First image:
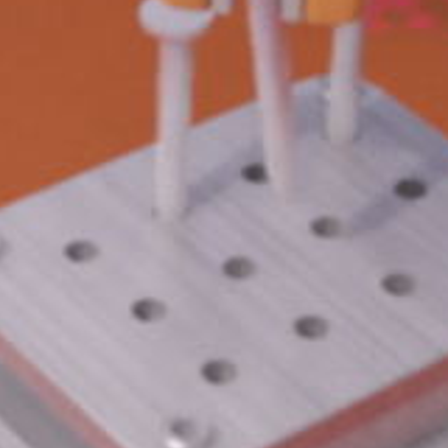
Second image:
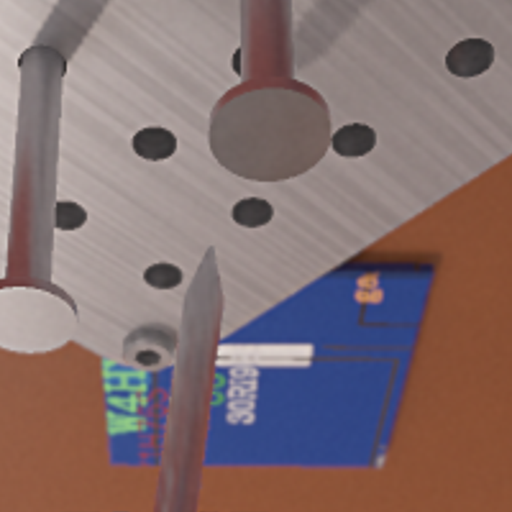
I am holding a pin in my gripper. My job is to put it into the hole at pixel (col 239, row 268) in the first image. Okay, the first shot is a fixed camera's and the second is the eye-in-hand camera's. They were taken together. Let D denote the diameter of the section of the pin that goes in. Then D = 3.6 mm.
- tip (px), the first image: (287, 205)
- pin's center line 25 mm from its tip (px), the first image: (267, 22)
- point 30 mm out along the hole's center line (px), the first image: (251, 42)
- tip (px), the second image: (211, 247)
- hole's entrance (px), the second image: (154, 143)
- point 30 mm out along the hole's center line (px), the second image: (150, 419)
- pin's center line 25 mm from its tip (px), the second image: (176, 503)
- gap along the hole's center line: 10.7 mm
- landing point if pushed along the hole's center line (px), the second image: (210, 157)
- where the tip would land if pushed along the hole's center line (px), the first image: (282, 282)

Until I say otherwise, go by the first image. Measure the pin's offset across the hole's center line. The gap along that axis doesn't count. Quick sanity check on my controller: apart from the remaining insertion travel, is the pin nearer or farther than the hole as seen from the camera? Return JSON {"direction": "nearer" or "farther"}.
{"direction": "nearer"}

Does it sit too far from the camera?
No.

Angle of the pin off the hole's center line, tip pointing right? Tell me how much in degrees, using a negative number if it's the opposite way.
7

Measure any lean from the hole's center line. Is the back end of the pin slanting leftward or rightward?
It slants leftward.

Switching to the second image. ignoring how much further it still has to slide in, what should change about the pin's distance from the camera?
make it closer
